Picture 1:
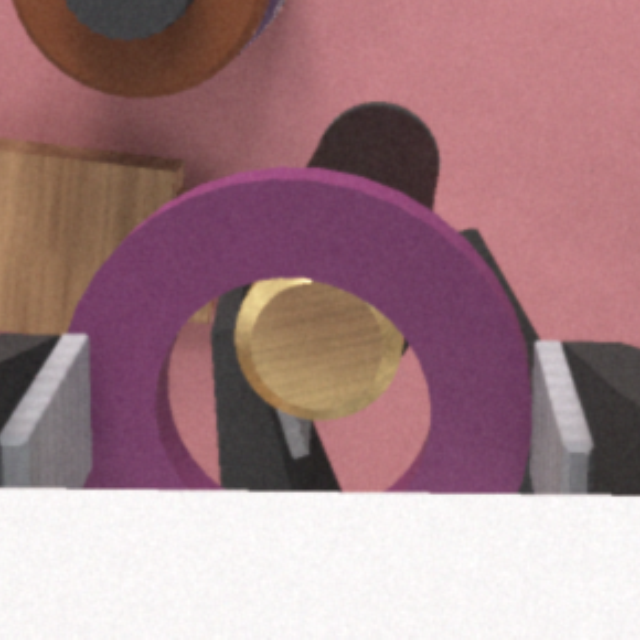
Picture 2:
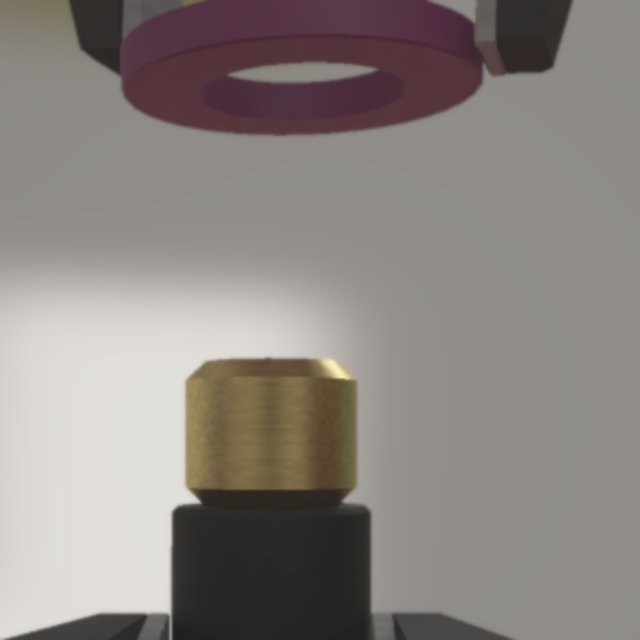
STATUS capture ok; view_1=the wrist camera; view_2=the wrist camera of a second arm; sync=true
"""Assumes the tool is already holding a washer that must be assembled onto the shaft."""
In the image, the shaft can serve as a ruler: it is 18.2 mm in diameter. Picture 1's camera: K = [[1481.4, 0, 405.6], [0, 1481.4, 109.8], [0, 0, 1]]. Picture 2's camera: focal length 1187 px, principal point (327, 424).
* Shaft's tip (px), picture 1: (316, 346)
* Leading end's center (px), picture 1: (300, 391)
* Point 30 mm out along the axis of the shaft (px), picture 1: (279, 455)
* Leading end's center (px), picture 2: (303, 93)
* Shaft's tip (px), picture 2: (271, 362)
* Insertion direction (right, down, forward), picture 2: [0.00, 1.00, -0.02]
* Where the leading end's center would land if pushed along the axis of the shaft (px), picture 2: (303, 365)
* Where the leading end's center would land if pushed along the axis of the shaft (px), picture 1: (333, 291)
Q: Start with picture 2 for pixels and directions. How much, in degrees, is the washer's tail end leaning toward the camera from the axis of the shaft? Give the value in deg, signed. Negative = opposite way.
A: 1
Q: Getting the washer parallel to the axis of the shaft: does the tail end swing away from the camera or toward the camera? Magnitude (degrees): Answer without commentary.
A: Away, 1°
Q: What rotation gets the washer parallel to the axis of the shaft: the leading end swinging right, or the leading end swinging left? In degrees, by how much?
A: Left, 2°
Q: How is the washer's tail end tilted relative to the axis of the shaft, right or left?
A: Left
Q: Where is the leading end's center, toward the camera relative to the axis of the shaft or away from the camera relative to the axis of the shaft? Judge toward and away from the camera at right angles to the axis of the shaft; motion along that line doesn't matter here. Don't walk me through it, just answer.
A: Away
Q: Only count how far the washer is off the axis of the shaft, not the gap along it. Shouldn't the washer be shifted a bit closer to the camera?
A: Yes
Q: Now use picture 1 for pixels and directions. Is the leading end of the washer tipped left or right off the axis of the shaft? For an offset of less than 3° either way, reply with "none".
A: none
